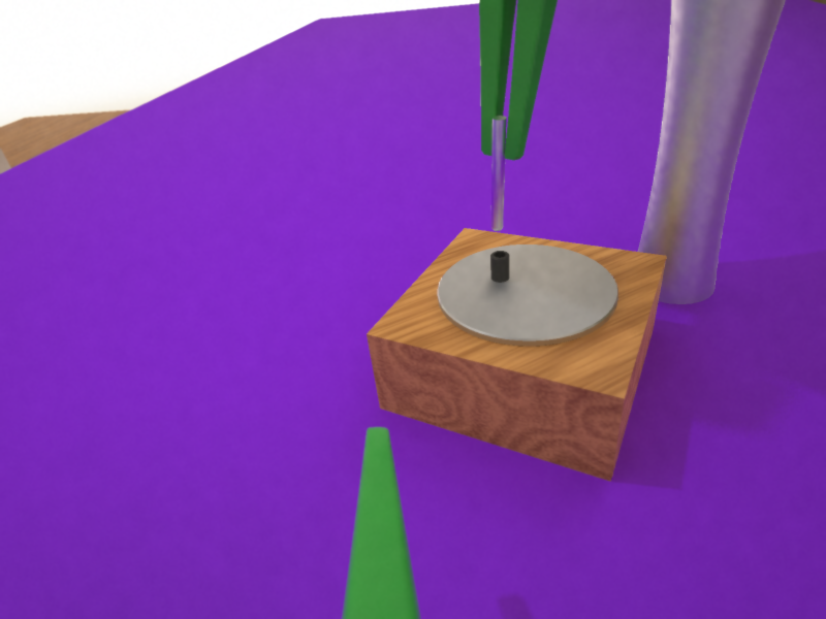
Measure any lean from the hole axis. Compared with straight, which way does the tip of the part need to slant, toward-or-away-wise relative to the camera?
Toward the camera

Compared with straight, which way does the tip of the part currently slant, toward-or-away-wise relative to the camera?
Away from the camera

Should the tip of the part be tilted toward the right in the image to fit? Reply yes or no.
yes

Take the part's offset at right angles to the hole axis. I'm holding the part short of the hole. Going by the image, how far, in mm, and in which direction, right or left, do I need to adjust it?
1 mm, right
